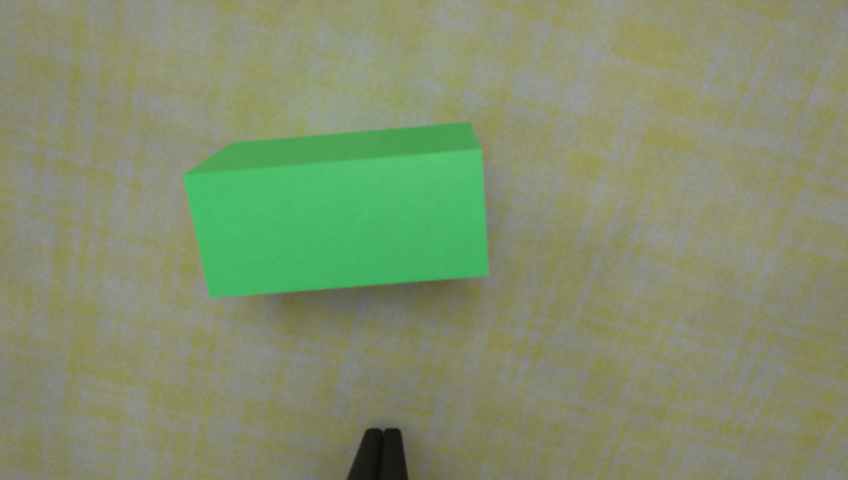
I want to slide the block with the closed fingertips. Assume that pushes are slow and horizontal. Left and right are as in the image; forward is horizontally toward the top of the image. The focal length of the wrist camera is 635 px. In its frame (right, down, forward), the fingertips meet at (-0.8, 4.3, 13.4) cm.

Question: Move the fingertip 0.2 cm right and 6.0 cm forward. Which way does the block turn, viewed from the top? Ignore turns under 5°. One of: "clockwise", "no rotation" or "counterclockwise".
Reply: counterclockwise

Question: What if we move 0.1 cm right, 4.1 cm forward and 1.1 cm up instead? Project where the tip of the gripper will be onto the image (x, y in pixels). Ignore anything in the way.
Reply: (379, 286)

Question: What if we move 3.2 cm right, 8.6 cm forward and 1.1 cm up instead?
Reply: (584, 10)
